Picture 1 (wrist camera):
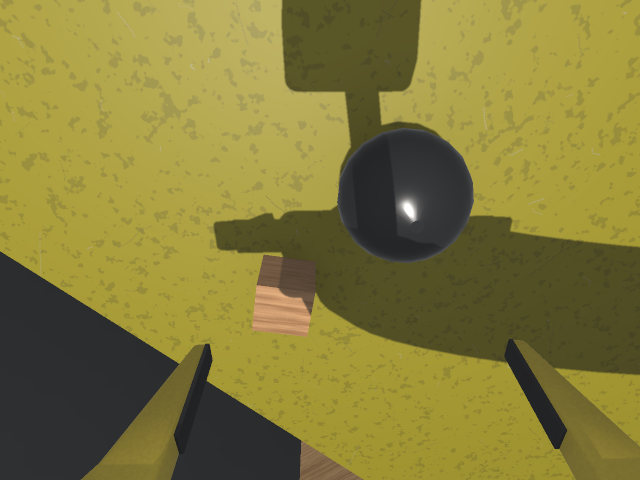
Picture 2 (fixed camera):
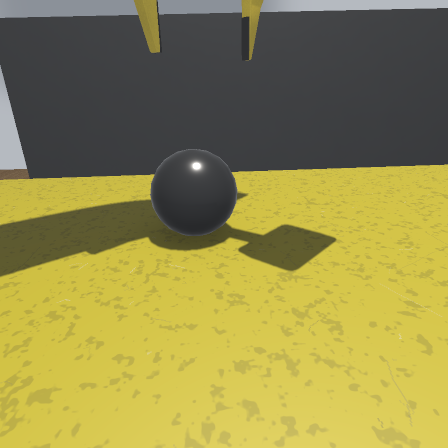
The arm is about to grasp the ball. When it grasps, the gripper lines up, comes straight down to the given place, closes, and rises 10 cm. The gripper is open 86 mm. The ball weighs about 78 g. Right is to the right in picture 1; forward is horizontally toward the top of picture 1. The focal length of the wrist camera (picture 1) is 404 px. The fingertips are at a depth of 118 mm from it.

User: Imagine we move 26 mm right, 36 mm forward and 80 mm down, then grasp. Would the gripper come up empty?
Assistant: Yes

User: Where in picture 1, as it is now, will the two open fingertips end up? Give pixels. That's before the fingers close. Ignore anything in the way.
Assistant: (306, 149) and (510, 146)

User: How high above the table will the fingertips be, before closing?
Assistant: 43 mm

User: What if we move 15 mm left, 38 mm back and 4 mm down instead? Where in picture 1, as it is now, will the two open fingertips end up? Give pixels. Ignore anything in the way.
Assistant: (185, 423) and (433, 420)

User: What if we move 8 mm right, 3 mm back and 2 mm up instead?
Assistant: (236, 365) and (532, 361)

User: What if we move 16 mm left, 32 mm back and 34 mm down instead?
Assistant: (201, 349) and (414, 346)

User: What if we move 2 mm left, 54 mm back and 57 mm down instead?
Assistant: (249, 348) and (427, 346)
